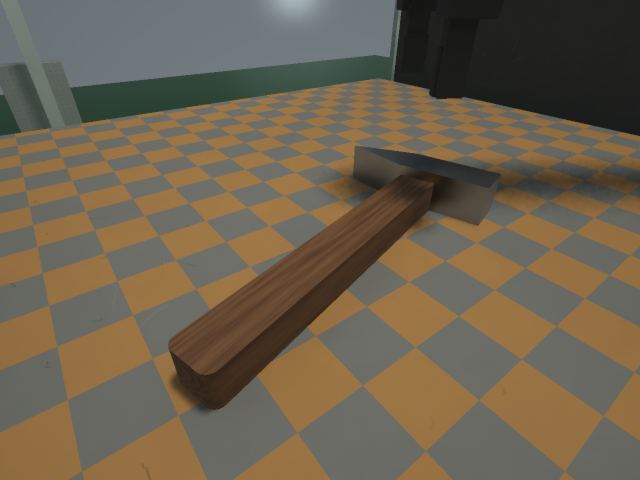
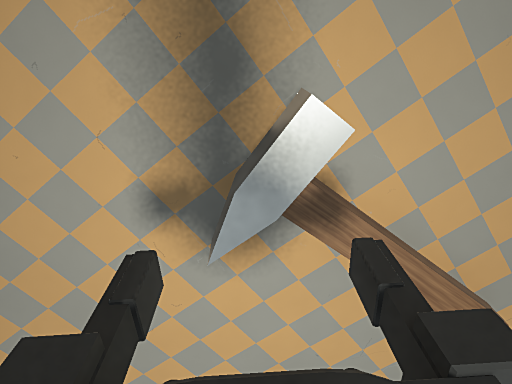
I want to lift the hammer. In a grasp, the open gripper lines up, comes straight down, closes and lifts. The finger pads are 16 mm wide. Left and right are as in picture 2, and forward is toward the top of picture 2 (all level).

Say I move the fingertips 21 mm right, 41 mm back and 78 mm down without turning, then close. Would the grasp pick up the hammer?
No.
